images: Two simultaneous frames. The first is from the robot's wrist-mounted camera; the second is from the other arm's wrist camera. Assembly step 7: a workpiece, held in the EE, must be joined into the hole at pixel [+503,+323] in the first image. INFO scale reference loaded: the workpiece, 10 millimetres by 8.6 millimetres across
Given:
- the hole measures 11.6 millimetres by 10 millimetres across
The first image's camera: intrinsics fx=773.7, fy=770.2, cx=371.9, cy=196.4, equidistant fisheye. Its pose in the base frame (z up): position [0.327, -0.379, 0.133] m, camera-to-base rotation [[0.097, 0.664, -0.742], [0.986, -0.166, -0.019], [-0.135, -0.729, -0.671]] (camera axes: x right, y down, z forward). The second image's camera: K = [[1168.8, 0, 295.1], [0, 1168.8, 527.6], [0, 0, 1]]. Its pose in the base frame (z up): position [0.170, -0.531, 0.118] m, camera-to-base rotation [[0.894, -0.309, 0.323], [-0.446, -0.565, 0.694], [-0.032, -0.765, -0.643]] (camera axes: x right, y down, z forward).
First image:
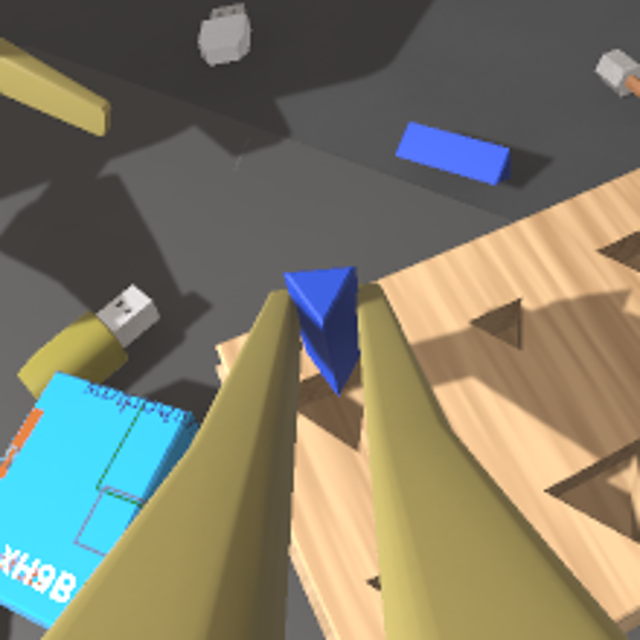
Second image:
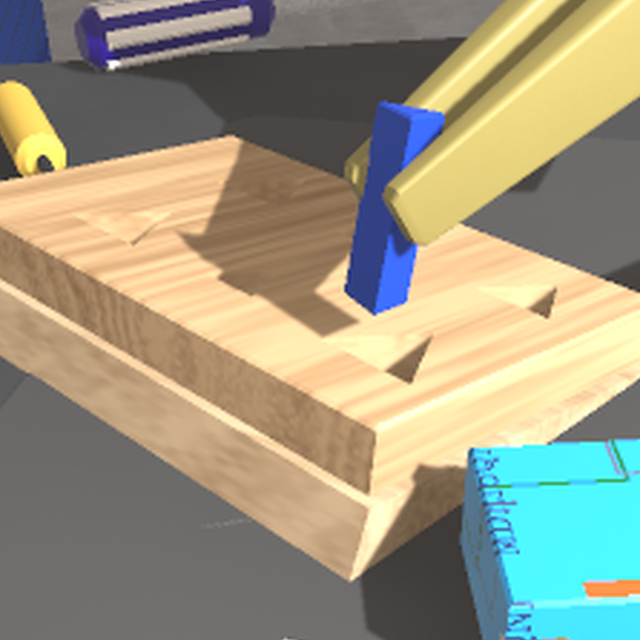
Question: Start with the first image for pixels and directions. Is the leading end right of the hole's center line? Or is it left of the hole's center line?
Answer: Left
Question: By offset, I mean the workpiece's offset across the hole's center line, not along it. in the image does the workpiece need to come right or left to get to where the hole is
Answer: right
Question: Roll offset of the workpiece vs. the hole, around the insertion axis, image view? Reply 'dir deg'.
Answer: cw 19
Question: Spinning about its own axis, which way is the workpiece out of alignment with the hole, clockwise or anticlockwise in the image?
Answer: It's out clockwise.
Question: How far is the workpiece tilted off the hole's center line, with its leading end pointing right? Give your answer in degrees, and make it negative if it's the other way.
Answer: -3
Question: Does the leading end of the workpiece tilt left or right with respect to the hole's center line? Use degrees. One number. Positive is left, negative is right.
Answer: 3
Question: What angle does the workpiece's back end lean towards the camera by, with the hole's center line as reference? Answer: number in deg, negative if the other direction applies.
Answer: 6
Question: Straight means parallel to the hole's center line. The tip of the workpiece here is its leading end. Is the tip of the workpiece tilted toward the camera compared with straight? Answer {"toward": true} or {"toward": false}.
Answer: {"toward": false}
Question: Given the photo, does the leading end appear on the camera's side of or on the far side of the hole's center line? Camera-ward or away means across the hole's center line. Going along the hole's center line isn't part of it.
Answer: Camera's side
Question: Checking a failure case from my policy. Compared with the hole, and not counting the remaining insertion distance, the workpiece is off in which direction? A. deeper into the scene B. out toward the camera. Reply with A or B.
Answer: B
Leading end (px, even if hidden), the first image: (336, 365)
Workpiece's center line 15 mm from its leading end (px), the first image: (329, 329)
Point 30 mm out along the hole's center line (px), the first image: (515, 222)
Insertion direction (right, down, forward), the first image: [0.08, 0.64, 0.76]
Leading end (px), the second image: (374, 305)
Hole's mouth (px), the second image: (244, 281)
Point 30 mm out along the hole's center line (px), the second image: (253, 104)
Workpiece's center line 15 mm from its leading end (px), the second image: (392, 209)
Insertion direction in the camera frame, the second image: [-0.07, 0.82, 0.56]
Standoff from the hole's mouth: 7.4 mm
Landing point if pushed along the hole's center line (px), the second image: (369, 348)
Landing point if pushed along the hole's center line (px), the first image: (341, 384)
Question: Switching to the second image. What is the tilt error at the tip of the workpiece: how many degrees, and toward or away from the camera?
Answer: 5° toward the camera
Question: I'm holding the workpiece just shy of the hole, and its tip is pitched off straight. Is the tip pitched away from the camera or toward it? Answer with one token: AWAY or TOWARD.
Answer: TOWARD
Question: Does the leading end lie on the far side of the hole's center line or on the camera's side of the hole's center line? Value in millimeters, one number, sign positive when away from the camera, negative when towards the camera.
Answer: -23.0
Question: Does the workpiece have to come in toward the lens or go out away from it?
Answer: out
